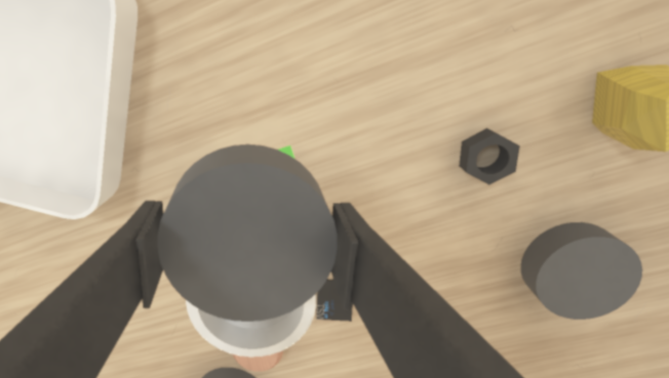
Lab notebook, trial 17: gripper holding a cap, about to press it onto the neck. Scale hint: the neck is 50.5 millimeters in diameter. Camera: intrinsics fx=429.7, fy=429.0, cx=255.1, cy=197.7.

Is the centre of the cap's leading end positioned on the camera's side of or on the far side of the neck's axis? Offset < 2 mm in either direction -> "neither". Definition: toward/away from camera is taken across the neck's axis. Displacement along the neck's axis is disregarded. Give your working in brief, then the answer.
Leading end at (247, 220), neck at (250, 305)
Gap along the axis ≈ 4.5 mm
Pushed straight on, it lands at (248, 215)
Its miss has a component of 89.0 px towards the camera
Scale that way ≈ 2.4 px/mm
Offset = 89.0 / 2.4 = 37.1 mm
So: Camera's side

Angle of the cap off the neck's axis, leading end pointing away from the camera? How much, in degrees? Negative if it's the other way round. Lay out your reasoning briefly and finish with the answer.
If it were straight, the cap would be seen about 23° from end-on
It's seen about 25° from end-on
Its back end leans 25 - 23 = 2° away from the camera, so its leading end points towards the camera
So: -2

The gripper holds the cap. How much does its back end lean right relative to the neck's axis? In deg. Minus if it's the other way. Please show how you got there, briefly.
Leading end at (247, 220)
20 mm back along its center line: (247, 248)
If it were straight, that would be at (243, 245)
The difference has a component of 3.9 px right
At about 3.29 px/mm, that's 3.9 / 3.29 = 1.2 mm
Its back end leans asin(1.2 / 20) = 3° that way, so its leading end points left
So: 3
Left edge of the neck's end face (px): (188, 297)
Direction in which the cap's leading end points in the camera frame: [-0.01, -0.38, 0.93]
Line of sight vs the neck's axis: 34 degrees
